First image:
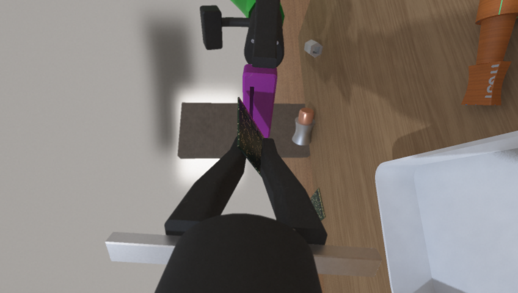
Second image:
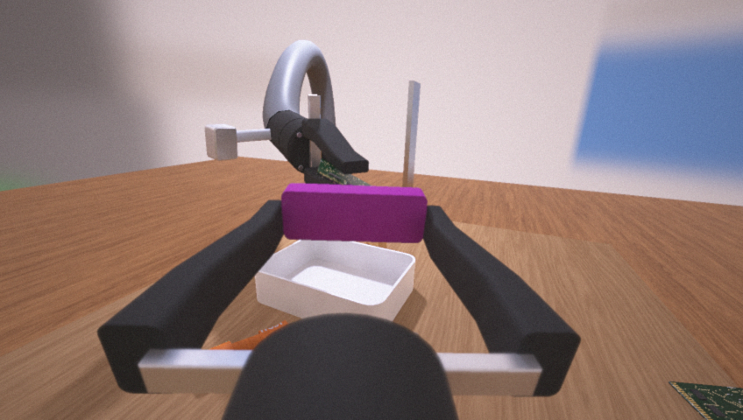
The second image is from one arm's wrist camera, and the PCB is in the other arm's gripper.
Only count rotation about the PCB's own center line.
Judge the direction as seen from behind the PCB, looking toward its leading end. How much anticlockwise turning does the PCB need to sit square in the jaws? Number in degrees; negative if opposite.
-28

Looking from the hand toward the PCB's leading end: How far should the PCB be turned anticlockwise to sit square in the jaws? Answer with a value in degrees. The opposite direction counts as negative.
-28
